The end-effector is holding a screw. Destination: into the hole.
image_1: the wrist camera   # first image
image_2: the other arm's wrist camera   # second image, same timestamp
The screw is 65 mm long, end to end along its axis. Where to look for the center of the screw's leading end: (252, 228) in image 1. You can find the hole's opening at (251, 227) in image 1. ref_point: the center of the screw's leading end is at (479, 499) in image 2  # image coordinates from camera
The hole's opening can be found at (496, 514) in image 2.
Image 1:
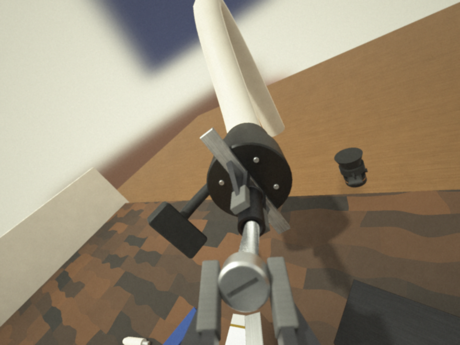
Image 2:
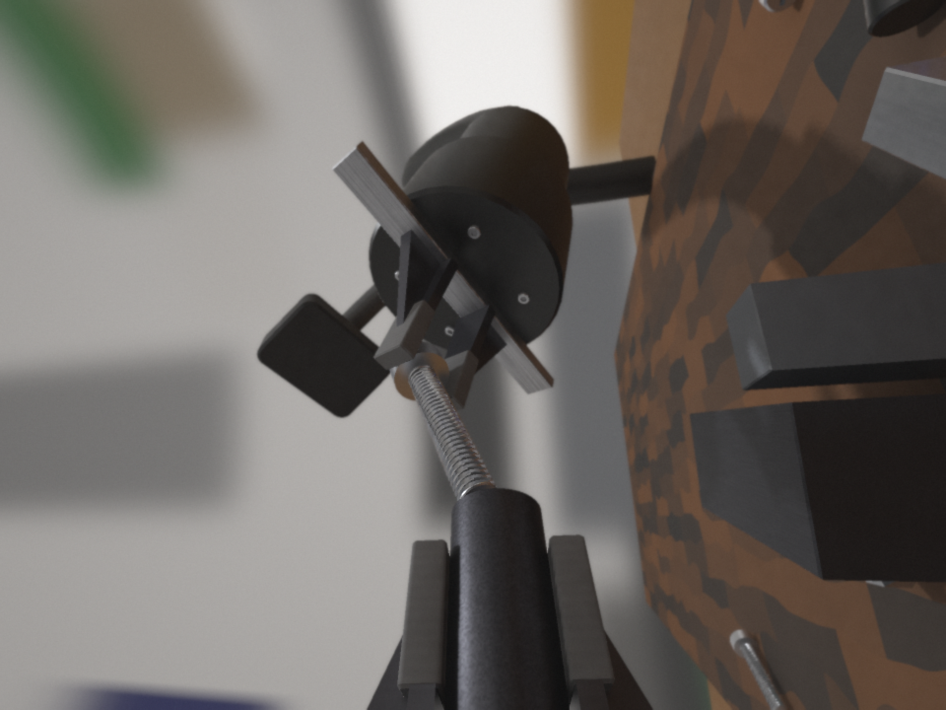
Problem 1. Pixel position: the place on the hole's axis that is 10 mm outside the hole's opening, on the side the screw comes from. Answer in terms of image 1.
(252, 238)
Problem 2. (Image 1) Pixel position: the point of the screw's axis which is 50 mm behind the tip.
(246, 266)
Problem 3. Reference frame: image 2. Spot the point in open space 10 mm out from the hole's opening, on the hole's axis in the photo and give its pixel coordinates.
(494, 475)
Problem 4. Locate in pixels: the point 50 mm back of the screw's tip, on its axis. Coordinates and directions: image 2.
(426, 386)
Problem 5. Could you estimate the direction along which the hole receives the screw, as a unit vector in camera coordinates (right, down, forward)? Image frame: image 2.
[0.01, 0.63, -0.78]
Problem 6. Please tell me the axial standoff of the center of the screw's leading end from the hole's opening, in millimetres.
5.5 mm
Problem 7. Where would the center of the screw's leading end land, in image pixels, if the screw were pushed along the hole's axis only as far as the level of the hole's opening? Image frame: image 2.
(480, 521)
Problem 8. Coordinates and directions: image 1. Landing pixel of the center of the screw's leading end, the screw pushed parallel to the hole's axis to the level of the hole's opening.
(251, 222)
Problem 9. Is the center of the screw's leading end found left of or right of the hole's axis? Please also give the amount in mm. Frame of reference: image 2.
Left, 3.6 mm
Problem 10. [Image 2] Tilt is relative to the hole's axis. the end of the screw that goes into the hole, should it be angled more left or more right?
left
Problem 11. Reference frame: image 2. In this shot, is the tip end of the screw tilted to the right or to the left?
It's tilted to the right.
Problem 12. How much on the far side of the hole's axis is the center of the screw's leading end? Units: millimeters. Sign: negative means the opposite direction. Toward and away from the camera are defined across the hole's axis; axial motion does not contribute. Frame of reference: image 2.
2.8
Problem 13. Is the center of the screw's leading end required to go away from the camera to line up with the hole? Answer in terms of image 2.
No
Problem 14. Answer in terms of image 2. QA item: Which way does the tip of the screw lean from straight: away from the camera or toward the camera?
The tip leans 8° toward the camera.
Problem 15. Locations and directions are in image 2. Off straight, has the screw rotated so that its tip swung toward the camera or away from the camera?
Toward the camera
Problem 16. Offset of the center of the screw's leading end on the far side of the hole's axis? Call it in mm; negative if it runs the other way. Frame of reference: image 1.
-4.5
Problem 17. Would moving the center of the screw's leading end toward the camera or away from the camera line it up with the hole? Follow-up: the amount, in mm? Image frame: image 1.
Away, 4.5 mm
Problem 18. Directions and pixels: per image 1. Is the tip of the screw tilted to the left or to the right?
The tip is tilted to the right.
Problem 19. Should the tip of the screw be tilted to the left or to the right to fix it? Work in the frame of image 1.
The tip should be tilted to the left.
